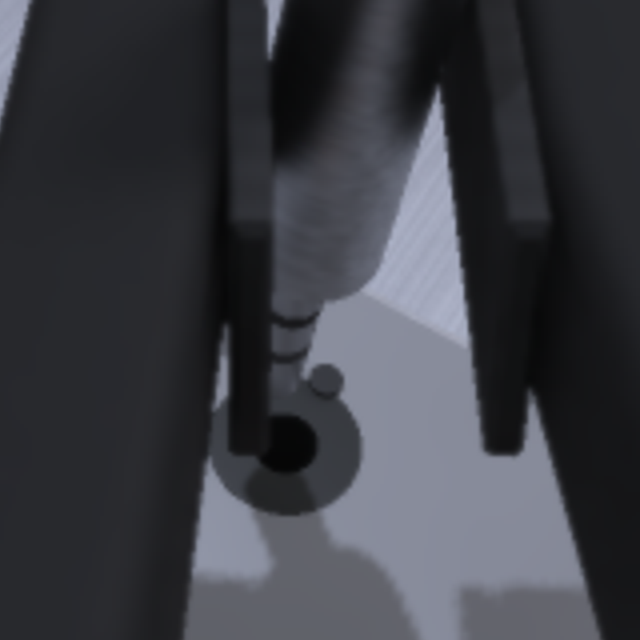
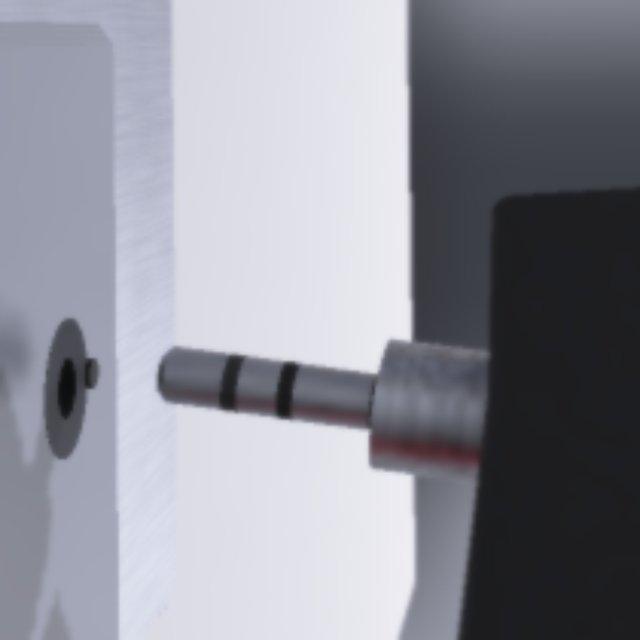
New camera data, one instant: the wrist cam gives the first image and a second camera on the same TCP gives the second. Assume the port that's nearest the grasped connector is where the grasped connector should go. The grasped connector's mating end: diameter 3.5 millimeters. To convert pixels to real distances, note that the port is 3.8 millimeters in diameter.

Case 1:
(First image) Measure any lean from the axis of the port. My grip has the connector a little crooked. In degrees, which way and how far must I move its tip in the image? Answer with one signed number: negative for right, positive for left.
-6°
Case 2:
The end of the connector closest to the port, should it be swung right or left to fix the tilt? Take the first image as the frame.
It should be swung right.
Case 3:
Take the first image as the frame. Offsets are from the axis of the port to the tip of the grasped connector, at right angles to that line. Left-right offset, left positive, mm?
1 mm
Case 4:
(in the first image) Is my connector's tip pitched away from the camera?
Yes.
